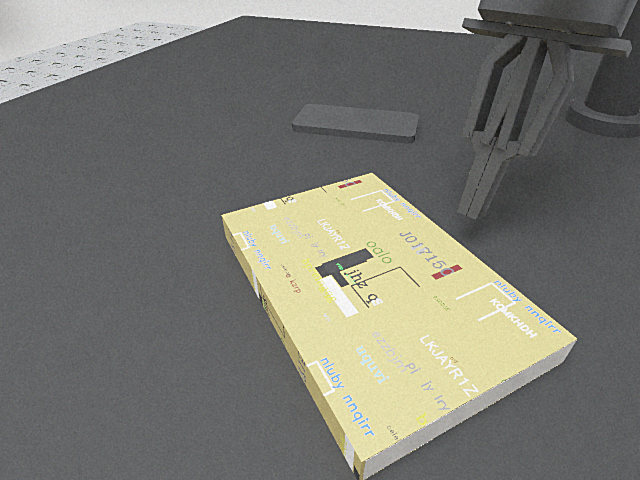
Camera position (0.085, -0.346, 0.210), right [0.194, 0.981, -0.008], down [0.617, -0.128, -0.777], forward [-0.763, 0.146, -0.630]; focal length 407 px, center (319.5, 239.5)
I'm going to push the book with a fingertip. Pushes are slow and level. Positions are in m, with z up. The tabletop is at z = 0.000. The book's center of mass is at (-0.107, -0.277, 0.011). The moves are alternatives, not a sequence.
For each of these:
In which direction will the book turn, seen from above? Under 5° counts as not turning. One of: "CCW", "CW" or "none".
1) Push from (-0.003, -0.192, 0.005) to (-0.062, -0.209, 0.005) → CCW
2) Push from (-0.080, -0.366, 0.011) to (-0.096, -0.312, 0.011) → none
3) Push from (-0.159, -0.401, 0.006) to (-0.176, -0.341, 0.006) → CW
